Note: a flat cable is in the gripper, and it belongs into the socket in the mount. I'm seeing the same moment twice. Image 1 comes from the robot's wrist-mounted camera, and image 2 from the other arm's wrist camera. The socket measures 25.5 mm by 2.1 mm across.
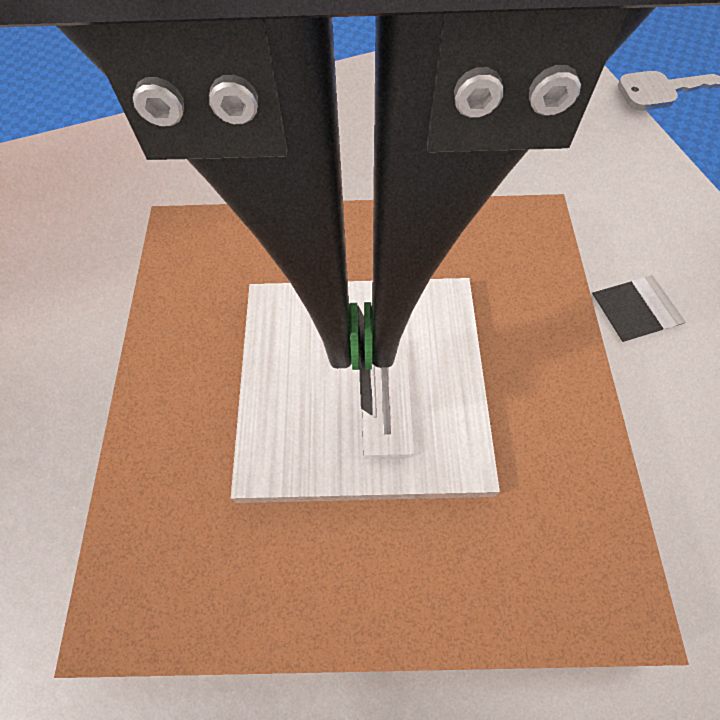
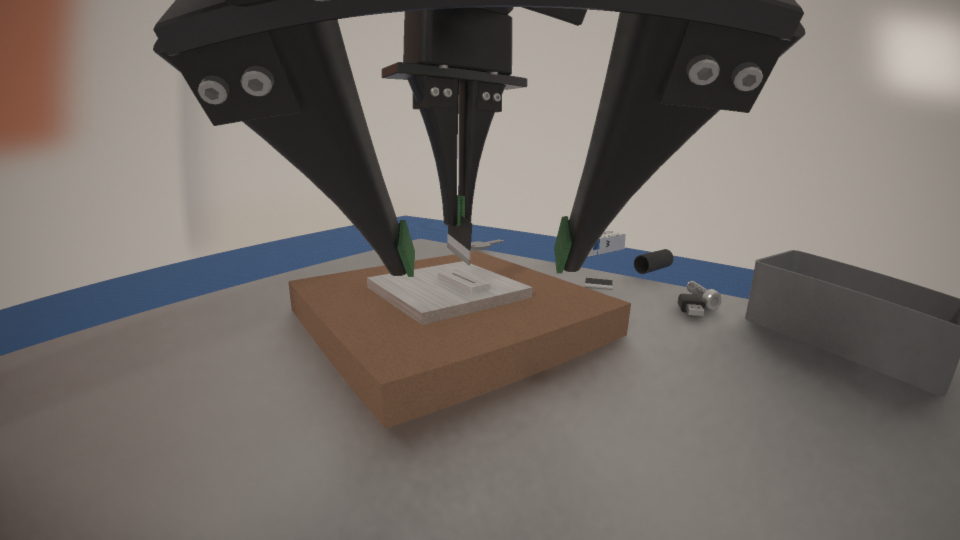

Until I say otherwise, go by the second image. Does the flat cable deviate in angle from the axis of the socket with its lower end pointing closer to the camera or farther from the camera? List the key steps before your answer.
If it were straight, the flat cable would be seen about 76° from end-on
It's seen about 59° from end-on
Its top leans 76 - 59 = 17° closer to the camera, so its lower end points farther from the camera
Answer: farther
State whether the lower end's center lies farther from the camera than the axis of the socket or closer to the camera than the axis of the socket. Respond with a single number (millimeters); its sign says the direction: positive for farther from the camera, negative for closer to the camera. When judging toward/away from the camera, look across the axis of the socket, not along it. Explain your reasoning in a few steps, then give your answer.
The second image: lower end at (458, 256), socket at (463, 277)
The first image: lower end at (373, 375), socket at (385, 394)
Let g be the gap along the axis, d the offset away from the second image's camera, and s the offset to the right in the second image
s ≈ -3.2 mm
In the second image it looks 13.2 mm out along the axis: 0.96 g + 0.29 d = 13.2
In the first image it looks 5.2 mm out along the axis: 0.39 g + 0.82 d - 0.42 s = 5.2
Solving: g = 14.4 mm, d = -2.1 mm
Answer: -2.1
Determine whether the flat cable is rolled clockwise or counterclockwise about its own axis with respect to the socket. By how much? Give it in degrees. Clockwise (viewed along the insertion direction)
0°
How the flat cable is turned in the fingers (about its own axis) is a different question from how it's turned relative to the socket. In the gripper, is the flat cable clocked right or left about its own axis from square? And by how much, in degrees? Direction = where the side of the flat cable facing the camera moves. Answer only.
1° right
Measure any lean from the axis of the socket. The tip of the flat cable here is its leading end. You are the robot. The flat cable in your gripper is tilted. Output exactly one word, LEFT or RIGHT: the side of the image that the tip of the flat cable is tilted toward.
LEFT
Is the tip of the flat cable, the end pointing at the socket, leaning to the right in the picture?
No
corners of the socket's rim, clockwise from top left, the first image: (380, 357), (387, 357), (391, 433), (384, 433)
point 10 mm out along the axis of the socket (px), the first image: (386, 381)
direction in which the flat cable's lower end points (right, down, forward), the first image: [0.15, 0.18, 0.97]
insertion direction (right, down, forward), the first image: [0.02, 0.44, 0.90]
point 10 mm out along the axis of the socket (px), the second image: (463, 262)
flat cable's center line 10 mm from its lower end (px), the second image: (458, 241)
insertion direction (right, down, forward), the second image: [-0.02, 0.96, 0.27]
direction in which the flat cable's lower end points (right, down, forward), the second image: [-0.07, 0.84, 0.55]
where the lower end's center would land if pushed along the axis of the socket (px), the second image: (458, 278)
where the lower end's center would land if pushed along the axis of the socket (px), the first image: (373, 394)
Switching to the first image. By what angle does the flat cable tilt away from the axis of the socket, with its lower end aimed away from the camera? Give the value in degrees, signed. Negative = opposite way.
16
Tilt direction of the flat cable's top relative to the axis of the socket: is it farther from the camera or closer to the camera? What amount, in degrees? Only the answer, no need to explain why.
16° closer
